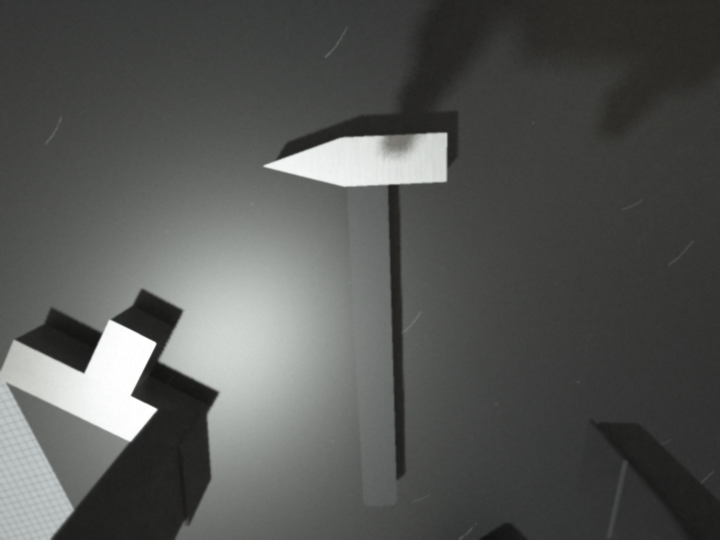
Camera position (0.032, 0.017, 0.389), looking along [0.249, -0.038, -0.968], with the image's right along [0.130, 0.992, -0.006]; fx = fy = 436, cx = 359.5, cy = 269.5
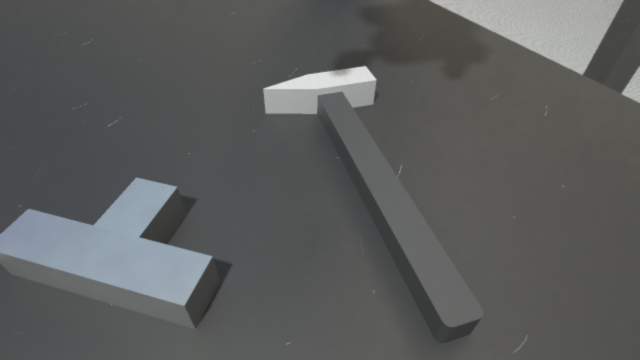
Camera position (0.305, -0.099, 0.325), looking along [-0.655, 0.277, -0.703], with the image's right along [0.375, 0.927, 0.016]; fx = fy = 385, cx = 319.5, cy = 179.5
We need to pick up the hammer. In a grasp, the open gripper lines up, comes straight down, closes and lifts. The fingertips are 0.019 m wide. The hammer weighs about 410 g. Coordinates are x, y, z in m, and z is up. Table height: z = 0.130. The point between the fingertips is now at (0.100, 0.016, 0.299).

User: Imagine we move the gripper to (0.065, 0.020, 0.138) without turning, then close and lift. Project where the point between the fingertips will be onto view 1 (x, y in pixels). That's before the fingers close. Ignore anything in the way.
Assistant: (374, 214)

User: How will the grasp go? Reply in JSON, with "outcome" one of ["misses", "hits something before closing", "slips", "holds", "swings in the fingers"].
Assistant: {"outcome": "holds"}

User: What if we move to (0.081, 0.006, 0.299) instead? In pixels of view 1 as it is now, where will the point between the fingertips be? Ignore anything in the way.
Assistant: (342, 381)

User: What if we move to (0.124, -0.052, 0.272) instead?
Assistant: (185, 481)

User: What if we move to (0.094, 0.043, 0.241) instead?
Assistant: (456, 323)

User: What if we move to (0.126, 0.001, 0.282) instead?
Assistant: (350, 491)

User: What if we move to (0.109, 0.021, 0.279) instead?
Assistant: (409, 429)

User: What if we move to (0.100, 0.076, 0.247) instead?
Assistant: (554, 334)

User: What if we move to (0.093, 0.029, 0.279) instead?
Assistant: (434, 374)

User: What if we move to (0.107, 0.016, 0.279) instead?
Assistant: (393, 424)
